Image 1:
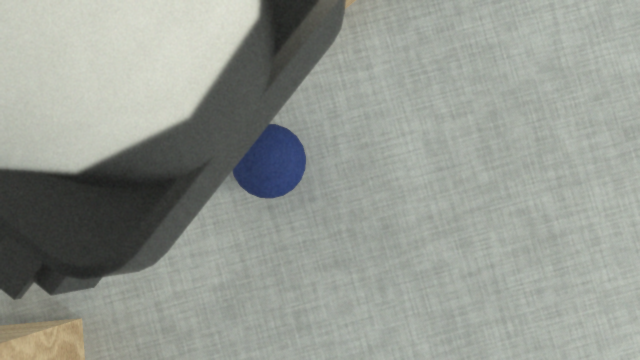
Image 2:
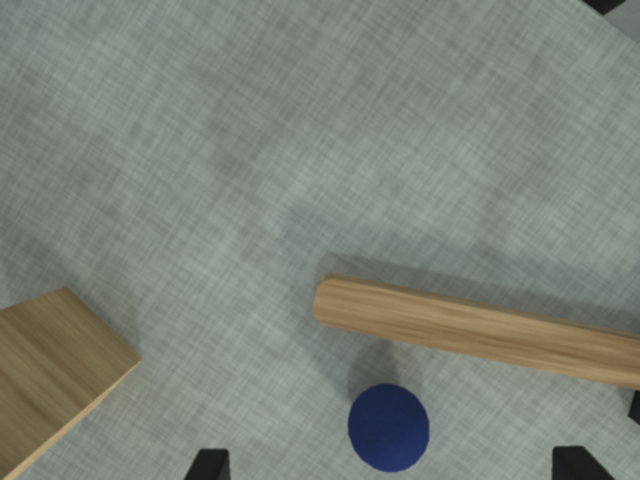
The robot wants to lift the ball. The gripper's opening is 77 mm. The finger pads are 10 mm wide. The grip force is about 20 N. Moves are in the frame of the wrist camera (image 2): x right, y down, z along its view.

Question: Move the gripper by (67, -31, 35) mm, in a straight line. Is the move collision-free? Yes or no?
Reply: Yes
